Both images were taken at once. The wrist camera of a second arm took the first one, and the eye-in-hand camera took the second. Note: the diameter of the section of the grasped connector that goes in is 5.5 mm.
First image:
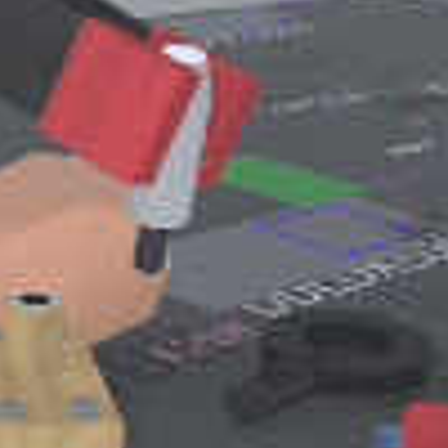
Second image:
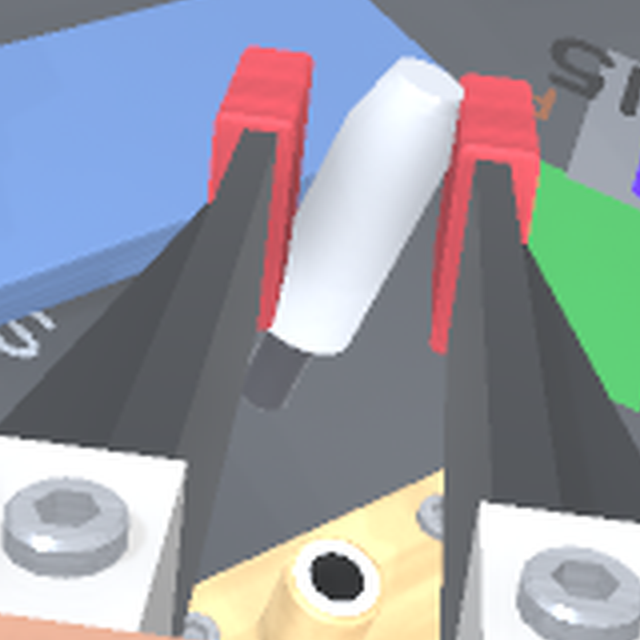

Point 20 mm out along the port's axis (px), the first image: [38, 187]
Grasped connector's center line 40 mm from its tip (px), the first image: [184, 56]
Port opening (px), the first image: [35, 299]
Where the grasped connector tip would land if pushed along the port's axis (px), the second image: [244, 432]
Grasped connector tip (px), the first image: [147, 268]

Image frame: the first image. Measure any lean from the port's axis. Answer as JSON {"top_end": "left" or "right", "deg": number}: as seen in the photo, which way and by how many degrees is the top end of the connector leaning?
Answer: {"top_end": "right", "deg": 6}

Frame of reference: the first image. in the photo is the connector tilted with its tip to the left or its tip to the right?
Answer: left
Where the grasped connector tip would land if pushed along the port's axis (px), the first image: [145, 300]

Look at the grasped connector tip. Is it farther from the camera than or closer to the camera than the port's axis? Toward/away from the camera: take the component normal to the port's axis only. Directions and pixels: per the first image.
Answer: Farther

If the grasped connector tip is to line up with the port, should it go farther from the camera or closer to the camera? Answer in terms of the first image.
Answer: Closer
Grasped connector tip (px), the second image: [258, 397]

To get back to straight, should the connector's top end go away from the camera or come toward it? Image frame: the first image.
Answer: Away

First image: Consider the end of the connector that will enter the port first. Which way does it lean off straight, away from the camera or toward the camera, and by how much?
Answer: Away from the camera, 12°

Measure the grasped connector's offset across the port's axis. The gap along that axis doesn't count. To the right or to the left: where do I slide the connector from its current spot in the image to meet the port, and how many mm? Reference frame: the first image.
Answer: To the left, 19 mm

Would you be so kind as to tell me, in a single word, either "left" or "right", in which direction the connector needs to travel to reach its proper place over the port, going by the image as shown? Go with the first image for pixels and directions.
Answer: left
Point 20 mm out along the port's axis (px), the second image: [398, 454]
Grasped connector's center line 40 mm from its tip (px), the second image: [428, 83]
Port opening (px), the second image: [336, 577]
